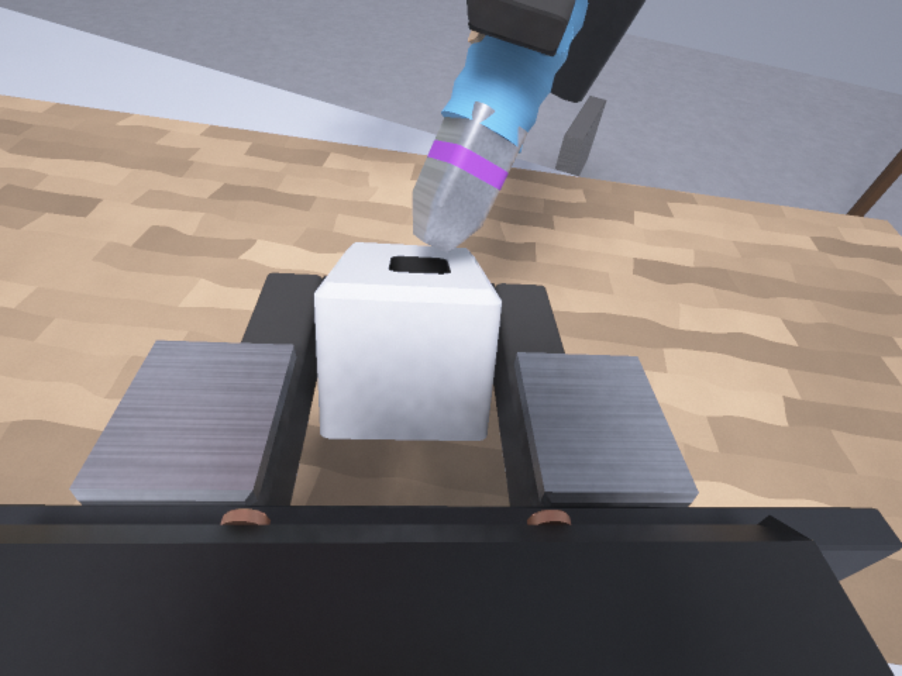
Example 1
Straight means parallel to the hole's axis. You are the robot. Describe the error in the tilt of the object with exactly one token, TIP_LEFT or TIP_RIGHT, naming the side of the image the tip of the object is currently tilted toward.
TIP_LEFT
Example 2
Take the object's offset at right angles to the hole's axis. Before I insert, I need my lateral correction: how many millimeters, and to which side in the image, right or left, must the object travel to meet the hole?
2 mm, left
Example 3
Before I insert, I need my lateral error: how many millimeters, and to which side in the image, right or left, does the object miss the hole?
2 mm, right
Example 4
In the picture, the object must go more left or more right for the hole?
More left
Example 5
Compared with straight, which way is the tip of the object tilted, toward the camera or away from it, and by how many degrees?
Toward the camera, 4°
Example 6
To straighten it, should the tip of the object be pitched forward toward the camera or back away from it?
The tip should be pitched back away from the camera.
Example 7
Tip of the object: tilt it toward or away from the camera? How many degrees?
Away, 4°
